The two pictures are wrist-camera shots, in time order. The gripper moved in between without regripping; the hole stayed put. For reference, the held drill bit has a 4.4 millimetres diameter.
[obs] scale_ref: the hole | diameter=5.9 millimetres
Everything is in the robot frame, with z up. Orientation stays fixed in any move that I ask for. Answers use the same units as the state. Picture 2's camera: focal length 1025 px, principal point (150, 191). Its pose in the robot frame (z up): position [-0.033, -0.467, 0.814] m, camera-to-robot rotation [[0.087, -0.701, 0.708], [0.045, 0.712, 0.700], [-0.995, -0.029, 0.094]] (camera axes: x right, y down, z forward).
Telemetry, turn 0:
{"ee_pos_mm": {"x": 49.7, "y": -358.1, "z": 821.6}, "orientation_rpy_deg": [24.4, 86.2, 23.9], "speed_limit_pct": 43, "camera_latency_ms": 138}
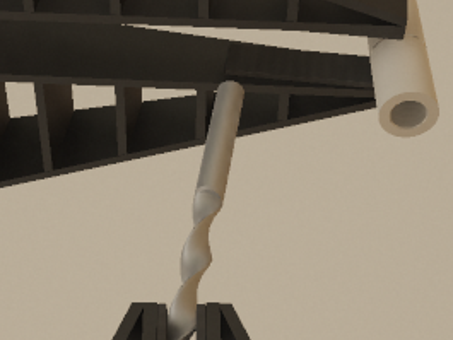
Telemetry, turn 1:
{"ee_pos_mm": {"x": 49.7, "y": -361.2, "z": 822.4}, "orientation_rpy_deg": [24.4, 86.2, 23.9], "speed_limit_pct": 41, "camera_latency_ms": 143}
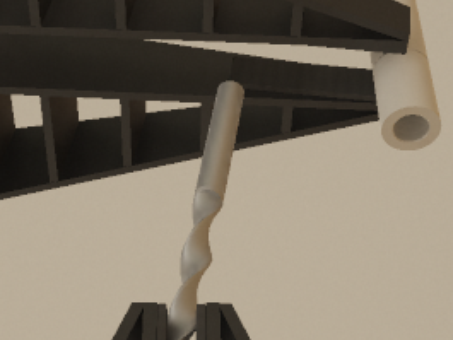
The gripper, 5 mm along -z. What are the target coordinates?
{"x": 49.7, "y": -361.2, "z": 817.4}
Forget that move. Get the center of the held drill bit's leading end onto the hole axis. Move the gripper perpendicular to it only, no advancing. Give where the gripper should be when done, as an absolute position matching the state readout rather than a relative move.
{"x": 50.3, "y": -352.8, "z": 792.2}
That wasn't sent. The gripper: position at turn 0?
{"x": 49.7, "y": -358.1, "z": 821.6}
